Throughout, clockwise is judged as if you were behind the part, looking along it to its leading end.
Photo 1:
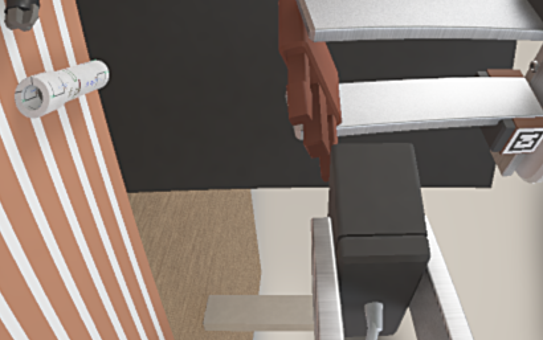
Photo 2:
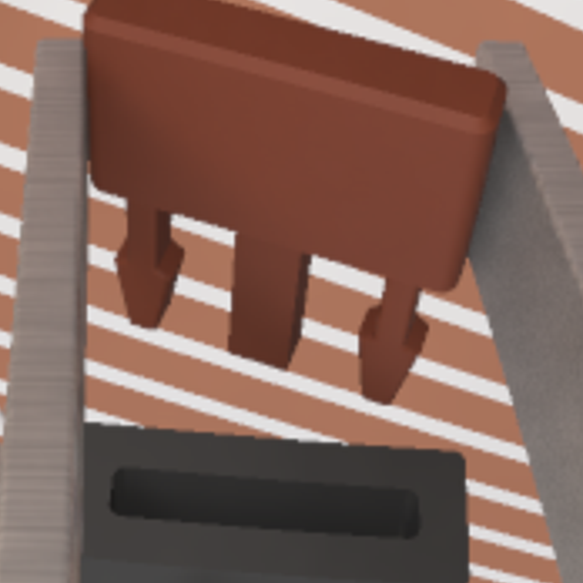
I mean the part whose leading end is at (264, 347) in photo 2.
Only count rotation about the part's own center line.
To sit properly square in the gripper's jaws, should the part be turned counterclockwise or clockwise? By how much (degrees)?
23.5° counterclockwise
